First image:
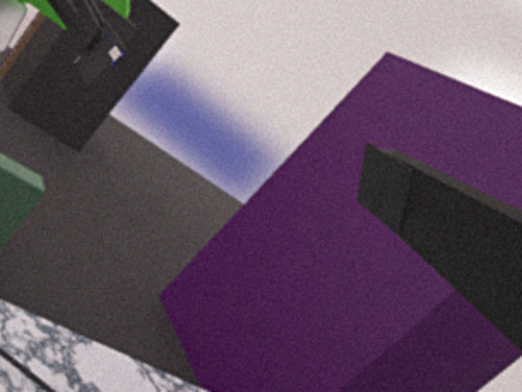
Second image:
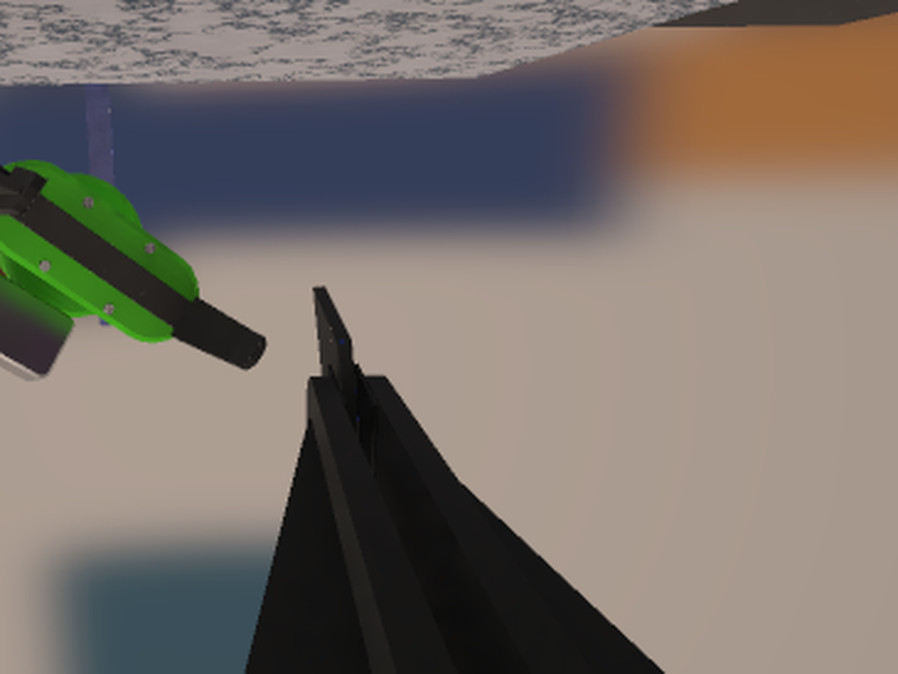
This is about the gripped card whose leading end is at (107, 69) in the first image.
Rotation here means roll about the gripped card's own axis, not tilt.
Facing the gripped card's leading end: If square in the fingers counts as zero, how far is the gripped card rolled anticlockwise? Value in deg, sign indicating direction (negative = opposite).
-6
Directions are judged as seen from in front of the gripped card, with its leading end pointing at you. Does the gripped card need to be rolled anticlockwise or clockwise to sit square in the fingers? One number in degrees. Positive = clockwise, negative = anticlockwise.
-6
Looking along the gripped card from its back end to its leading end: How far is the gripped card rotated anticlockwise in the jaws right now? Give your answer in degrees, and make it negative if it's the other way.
6
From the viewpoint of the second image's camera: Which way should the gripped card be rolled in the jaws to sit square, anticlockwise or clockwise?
Clockwise
